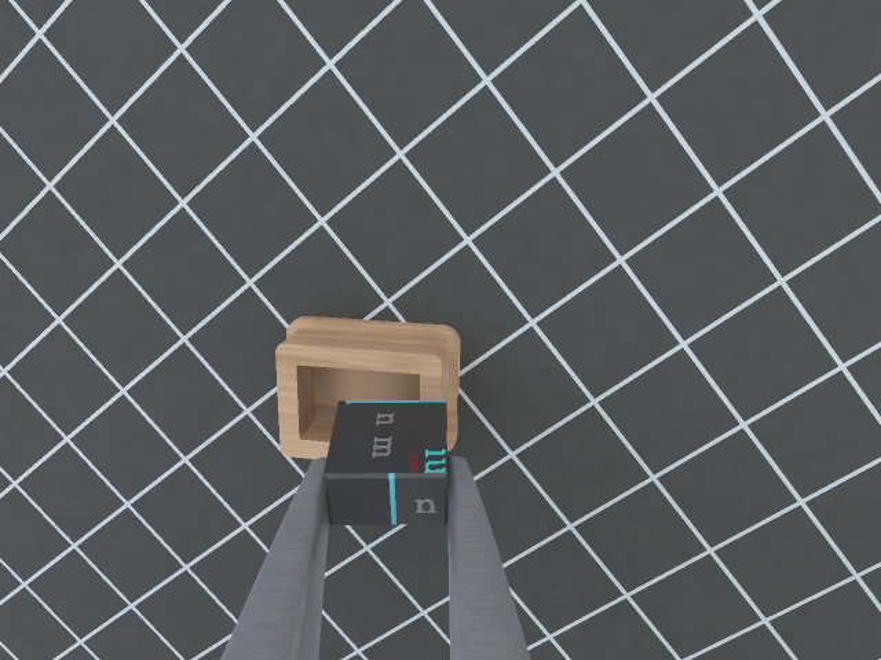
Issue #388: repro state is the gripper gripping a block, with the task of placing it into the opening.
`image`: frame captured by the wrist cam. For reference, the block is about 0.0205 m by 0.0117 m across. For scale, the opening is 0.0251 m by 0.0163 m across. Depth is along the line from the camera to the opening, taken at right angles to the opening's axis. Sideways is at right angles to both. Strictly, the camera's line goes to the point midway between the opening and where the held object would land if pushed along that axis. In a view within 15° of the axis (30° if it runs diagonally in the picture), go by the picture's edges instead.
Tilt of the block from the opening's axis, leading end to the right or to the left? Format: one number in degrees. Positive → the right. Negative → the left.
-14
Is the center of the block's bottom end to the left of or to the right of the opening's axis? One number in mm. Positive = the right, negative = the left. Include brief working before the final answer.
Leading end at [393, 422], opening at [357, 407]
Gap along the axis ≈ 2.8 mm
Pushed straight in, it lands at [396, 417]
Its miss has a component of 38.2 px to the right
Scale that way ≈ 4.99 px/mm
Offset = 38.2 / 4.99 = 7.7 mm
Final answer: 7.7
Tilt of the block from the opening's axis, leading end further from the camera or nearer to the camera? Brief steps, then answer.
Leading end at [393, 422]
20 mm back along its center line: [387, 494]
If it were straight, that would be at [368, 472]
The difference has a component of 12.5 px further from the camera
At about 5.14 px/mm, that's 12.5 / 5.14 = 2.4 mm
Its back end leans asin(2.4 / 20) = 7° that way, so its leading end points nearer to the camera
Final answer: Nearer
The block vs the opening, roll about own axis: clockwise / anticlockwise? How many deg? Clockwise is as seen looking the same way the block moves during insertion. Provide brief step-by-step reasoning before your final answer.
Across its leading end, its midline runs from [344, 423] to [442, 422]
Matched to the opening, that would run from [344, 422] to [442, 423]
So it's rolled about 1° anticlockwise
Final answer: Anticlockwise, 1°
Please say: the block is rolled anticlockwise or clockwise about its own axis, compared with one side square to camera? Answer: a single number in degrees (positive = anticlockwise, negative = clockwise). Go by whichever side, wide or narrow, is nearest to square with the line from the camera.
6
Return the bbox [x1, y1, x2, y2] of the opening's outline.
[296, 365, 419, 450]
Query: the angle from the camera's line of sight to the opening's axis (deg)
28°
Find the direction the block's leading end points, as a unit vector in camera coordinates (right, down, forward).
[-0.01, -0.50, 0.87]
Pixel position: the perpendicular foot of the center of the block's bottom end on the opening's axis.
[354, 413]
